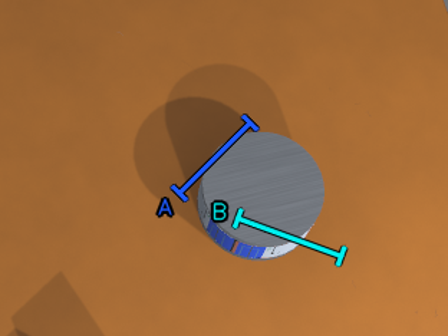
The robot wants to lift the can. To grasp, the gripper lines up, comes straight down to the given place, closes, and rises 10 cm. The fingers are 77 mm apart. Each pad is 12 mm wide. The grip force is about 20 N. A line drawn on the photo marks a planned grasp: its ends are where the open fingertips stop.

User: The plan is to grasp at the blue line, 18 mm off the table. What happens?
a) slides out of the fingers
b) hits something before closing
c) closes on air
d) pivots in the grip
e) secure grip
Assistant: a
